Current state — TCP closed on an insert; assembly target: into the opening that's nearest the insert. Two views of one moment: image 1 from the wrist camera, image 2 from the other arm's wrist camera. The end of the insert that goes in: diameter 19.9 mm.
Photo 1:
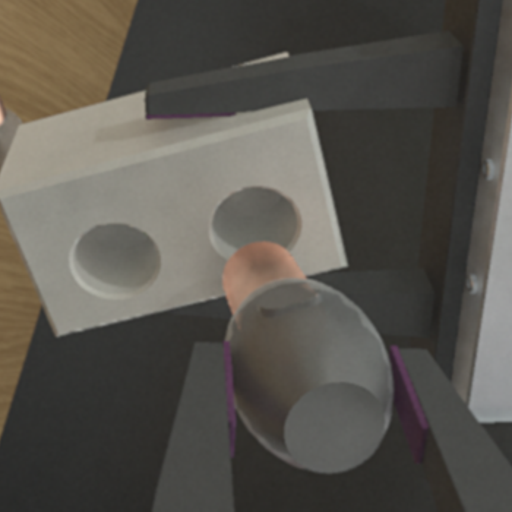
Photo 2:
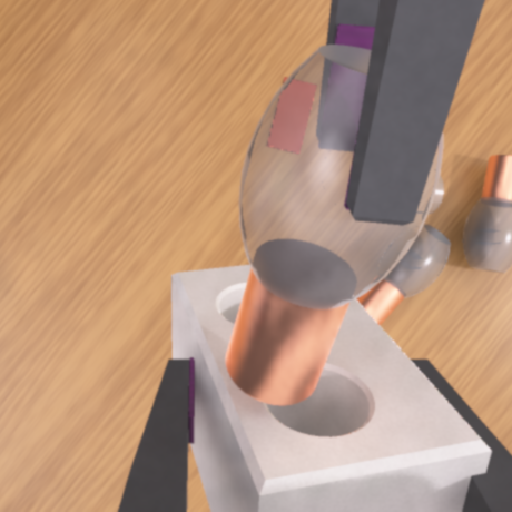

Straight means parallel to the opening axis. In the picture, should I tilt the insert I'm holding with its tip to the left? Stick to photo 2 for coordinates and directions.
No
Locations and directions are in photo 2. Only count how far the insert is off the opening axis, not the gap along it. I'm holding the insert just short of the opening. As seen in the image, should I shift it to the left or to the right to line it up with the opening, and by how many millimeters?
To the right, 10.4 mm
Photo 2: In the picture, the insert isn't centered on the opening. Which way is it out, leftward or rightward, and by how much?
Leftward, 10.4 mm
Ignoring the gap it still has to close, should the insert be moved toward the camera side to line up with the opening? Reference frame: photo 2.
No
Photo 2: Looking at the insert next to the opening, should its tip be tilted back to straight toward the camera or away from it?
Its tip should be tilted back toward the camera.
